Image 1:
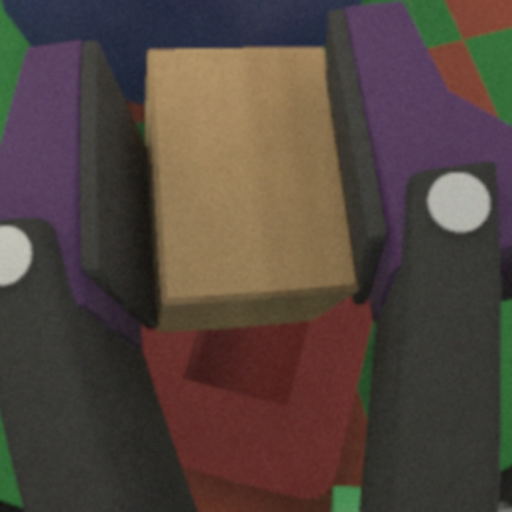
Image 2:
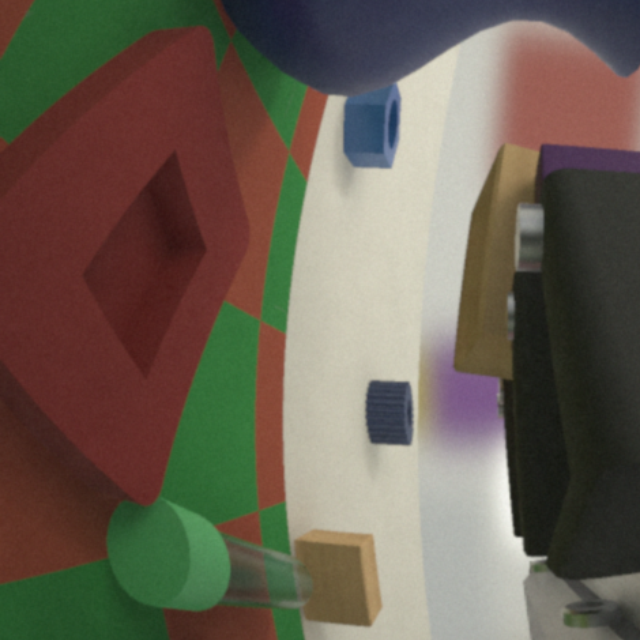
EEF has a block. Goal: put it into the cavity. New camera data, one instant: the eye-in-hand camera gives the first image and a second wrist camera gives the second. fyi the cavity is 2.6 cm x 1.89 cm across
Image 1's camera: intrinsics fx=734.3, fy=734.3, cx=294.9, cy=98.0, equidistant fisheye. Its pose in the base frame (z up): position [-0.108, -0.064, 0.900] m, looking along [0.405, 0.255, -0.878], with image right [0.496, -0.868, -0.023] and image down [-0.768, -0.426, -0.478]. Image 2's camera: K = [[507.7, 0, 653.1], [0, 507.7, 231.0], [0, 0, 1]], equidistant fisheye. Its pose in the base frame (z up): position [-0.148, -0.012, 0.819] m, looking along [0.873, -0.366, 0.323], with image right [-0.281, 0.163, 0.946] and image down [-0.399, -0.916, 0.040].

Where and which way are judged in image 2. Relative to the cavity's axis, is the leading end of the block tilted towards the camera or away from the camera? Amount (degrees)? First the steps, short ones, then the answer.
Leading end at (473, 259)
10 mm back along its center line: (546, 274)
If it were straight, that would be at (550, 262)
The difference has a component of 1.5 px away from the camera
At about 0.93 px/mm, that's 1.5 / 0.93 = 1.6 mm
Its rear end leans asin(1.6 / 10) = 9° that way, so its leading end points towards the camera
Answer: 9° towards
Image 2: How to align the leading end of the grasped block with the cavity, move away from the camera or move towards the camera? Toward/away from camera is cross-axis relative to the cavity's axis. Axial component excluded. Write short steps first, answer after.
Leading end at (473, 259), cavity at (154, 260)
Gap along the axis ≈ 47.2 mm
Pushed straight in, it lands at (161, 244)
Its miss has a component of 6.2 px away from the camera
Scale that way ≈ 3.77 px/mm
Offset = 6.2 / 3.77 = 1.6 mm
Answer: towards
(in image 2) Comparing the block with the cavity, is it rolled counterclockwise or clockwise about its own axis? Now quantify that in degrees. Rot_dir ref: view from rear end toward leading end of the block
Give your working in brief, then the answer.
Across its leading end, its midline runs from (463, 350) to (483, 183)
Matched to the cavity, that would run from (470, 332) to (476, 204)
So it's rolled about 21° counterclockwise
Answer: 21° counterclockwise
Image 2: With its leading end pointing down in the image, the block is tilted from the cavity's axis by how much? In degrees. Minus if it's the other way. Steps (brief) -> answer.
Leading end at (473, 259)
10 mm back along its center line: (546, 274)
If it were straight, that would be at (550, 262)
The difference has a component of 12.3 px down in the image
At about 7.64 px/mm, that's 12.3 / 7.64 = 1.6 mm
Its rear end leans asin(1.6 / 10) = 9° that way, so its leading end points up in the image
Answer: -9
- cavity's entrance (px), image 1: (254, 323)
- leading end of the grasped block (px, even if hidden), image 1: (225, 223)
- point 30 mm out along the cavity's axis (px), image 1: (237, 282)
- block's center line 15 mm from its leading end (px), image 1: (242, 183)
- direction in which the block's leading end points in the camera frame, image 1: [-0.20, 0.42, 0.88]
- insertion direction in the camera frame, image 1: [0.02, 0.48, 0.88]
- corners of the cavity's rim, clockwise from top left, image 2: (175, 149), (207, 250), (146, 380), (81, 275)
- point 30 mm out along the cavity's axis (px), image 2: (339, 272)
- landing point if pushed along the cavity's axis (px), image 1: (255, 307)
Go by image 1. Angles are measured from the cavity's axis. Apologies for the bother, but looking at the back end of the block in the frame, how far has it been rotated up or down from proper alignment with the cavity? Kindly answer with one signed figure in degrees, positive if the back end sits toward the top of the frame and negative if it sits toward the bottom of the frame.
-3°
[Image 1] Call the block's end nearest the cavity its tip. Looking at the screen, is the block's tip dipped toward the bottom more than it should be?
No
